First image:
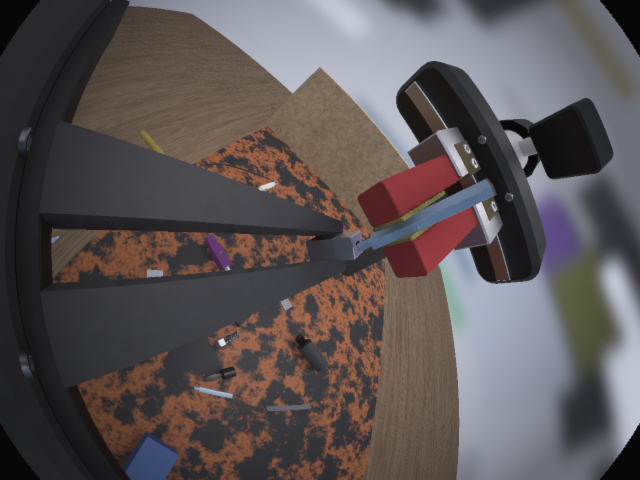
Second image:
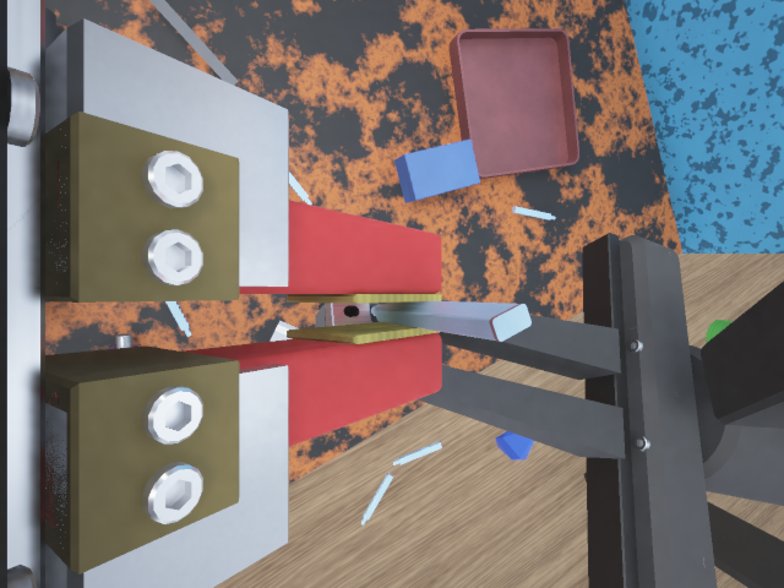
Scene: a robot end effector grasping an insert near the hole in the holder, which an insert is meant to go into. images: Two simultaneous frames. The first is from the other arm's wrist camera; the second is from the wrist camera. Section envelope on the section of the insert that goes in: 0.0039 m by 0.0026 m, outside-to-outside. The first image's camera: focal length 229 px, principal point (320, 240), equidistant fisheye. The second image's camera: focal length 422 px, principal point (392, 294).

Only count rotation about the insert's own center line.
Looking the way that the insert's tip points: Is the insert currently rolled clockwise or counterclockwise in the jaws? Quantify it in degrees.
22 deg counterclockwise
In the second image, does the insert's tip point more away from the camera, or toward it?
away
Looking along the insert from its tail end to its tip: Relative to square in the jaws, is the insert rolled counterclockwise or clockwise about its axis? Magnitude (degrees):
22 deg counterclockwise
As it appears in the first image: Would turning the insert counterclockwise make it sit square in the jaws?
no
